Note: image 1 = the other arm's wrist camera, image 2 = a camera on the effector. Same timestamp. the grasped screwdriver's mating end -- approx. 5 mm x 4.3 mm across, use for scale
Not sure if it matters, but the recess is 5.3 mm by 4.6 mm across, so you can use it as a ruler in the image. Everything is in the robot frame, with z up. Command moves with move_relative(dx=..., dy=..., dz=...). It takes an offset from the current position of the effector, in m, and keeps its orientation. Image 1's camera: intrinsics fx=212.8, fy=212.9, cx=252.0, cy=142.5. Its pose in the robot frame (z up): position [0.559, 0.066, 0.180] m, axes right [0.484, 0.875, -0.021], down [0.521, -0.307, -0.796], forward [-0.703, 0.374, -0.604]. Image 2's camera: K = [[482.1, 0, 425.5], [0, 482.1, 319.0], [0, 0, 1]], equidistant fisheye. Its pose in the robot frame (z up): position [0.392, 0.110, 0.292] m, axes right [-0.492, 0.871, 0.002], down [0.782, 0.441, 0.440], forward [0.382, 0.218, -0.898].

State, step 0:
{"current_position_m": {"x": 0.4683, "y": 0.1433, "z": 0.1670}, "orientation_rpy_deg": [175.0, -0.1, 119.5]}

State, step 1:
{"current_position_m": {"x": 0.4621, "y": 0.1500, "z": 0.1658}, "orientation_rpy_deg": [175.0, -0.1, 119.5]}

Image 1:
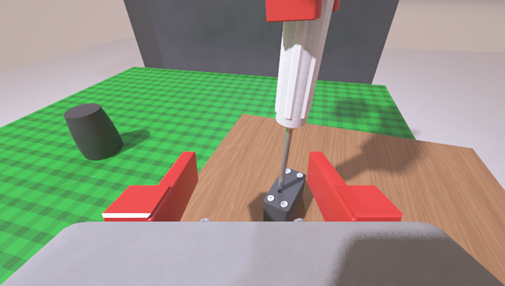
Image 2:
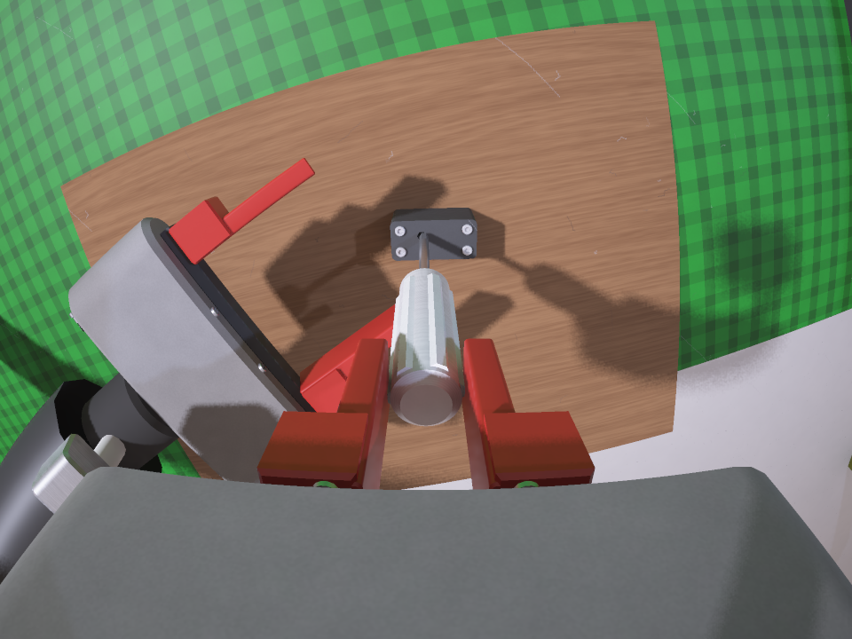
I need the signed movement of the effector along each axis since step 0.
{"x": -0.0062, "y": 0.0067, "z": -0.0012}

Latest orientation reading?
[175.0, -0.1, 119.5]

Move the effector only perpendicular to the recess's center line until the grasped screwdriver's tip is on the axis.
move_relative(dx=0.0013, dy=-0.0007, dz=0.0000)
